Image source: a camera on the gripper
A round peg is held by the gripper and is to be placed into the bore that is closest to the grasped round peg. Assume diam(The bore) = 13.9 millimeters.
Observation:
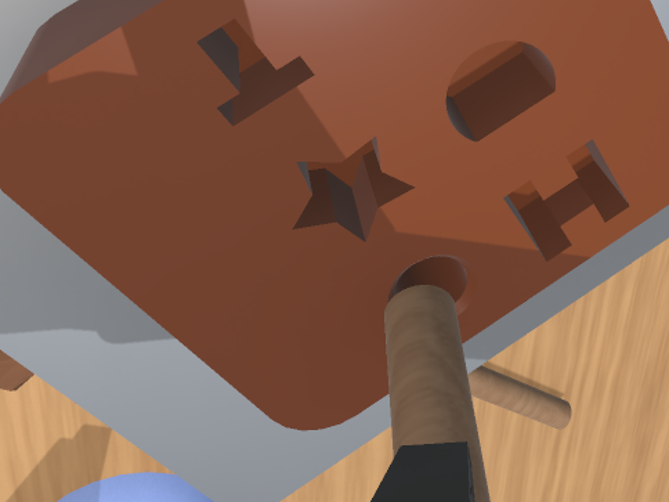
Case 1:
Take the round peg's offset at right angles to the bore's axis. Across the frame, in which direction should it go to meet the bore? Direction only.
right
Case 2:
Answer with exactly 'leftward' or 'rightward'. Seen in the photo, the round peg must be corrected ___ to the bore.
rightward
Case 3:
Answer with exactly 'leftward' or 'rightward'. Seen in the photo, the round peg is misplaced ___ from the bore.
leftward
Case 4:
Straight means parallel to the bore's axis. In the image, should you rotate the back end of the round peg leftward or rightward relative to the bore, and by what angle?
Rightward, 8°
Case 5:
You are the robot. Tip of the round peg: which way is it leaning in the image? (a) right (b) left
a
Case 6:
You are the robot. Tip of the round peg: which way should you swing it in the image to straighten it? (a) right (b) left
b
